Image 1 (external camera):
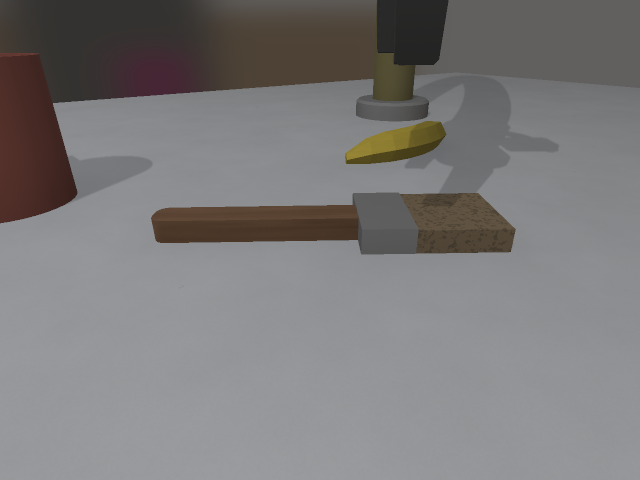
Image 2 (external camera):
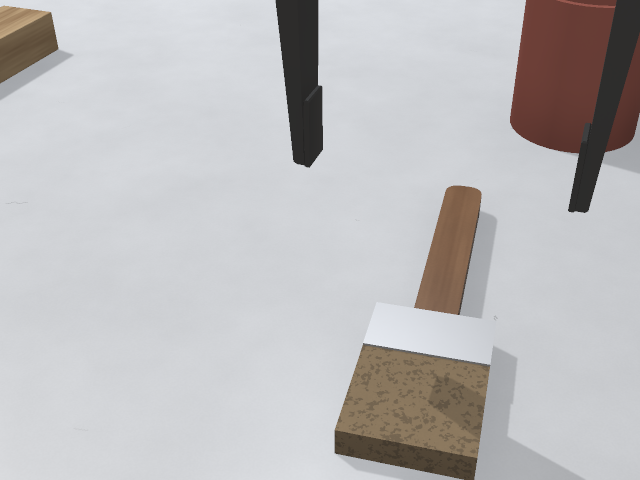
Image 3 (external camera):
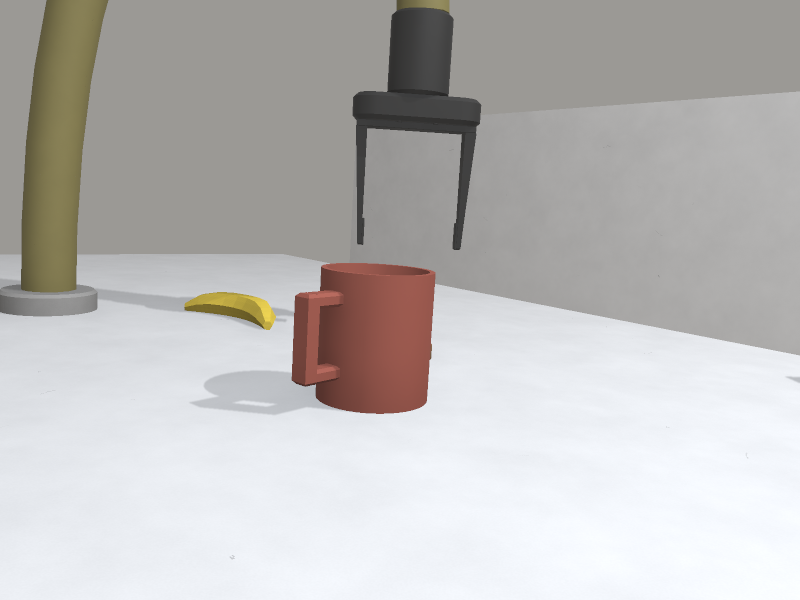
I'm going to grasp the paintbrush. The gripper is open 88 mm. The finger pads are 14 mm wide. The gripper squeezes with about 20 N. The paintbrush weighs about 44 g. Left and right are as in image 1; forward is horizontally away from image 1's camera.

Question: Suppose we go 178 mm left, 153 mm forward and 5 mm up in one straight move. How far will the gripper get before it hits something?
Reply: All the way
